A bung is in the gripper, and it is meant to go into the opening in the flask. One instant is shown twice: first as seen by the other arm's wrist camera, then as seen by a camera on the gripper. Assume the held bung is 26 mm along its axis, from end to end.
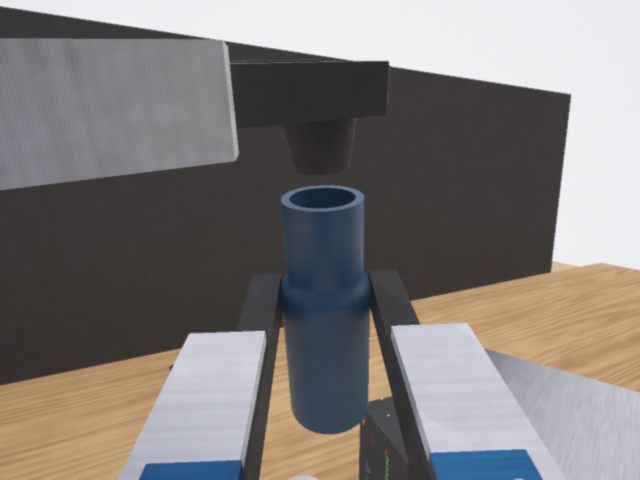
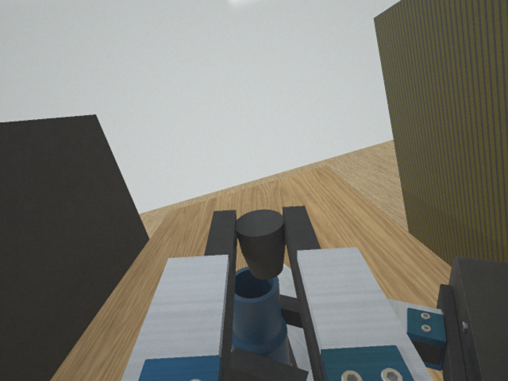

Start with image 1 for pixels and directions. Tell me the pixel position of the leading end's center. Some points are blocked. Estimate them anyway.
(322, 169)

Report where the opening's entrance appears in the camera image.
(322, 197)

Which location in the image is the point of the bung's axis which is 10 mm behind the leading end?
(319, 133)

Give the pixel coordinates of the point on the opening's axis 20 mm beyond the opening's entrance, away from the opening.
(320, 134)

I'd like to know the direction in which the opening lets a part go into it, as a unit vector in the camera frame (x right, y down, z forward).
[0.04, 0.91, 0.41]

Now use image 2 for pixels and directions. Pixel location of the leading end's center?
(266, 267)

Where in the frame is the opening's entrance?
(252, 282)

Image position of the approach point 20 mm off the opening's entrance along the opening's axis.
(248, 250)

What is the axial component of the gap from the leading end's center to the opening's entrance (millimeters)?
11.4

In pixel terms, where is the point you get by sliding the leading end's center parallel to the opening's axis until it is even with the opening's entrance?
(268, 286)

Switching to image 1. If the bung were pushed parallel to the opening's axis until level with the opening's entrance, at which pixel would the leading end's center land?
(323, 206)

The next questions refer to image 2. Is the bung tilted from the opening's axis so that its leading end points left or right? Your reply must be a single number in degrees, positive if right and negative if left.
+4

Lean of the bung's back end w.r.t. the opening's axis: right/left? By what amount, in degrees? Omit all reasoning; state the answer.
4° left

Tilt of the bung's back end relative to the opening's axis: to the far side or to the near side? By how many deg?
1° to the near side

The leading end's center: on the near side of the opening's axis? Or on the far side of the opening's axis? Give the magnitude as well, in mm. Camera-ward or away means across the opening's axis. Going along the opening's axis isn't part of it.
3.8 mm to the near side

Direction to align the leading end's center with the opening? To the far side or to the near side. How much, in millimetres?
3.8 mm to the far side
